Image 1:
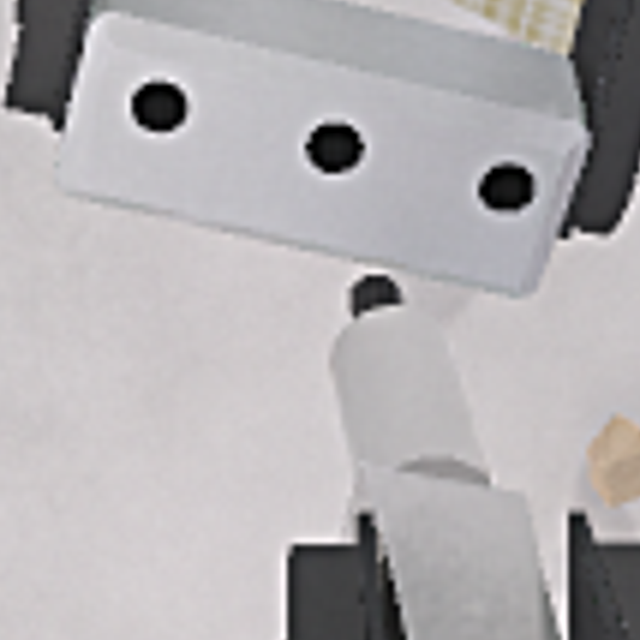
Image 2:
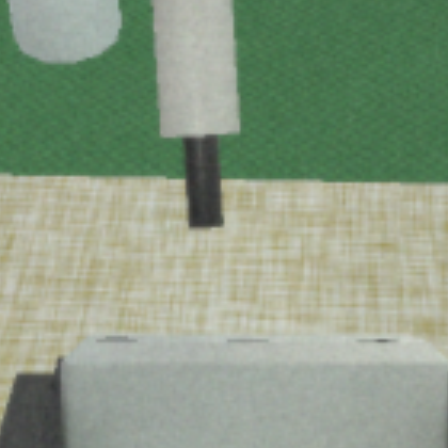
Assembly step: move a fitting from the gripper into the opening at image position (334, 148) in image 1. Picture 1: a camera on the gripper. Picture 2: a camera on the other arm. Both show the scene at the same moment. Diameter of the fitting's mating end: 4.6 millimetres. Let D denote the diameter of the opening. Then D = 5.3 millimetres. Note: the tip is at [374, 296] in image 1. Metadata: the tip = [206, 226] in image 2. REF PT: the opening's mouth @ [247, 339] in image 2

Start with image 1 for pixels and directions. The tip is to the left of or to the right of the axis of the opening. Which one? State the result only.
right
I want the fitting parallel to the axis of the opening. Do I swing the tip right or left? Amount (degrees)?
right, 5°
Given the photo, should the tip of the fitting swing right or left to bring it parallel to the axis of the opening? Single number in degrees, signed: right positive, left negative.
+5
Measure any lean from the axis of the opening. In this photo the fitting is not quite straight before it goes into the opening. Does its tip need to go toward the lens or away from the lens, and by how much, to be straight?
Toward the lens, 4°
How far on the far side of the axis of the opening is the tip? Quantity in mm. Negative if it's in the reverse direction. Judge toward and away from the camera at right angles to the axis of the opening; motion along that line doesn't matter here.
+7.3
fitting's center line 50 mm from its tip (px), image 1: [459, 622]
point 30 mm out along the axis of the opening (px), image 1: [340, 323]
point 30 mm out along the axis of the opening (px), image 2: [246, 100]
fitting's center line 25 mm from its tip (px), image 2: [194, 34]
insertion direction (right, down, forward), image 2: [0.00, 1.00, -0.06]
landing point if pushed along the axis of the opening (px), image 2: [206, 336]
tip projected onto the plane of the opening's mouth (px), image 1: [370, 216]
